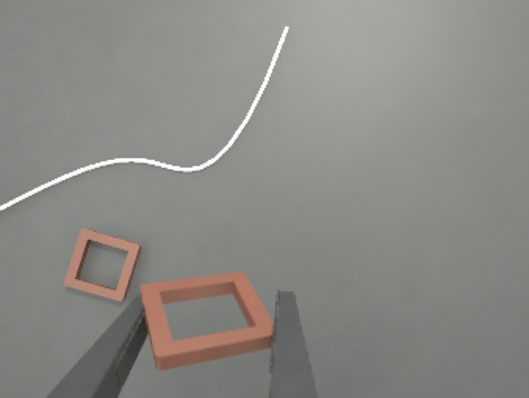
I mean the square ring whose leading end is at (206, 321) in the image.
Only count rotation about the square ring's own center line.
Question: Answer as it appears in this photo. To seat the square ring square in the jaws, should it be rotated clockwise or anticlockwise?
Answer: clockwise
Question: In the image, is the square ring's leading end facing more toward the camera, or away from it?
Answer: away
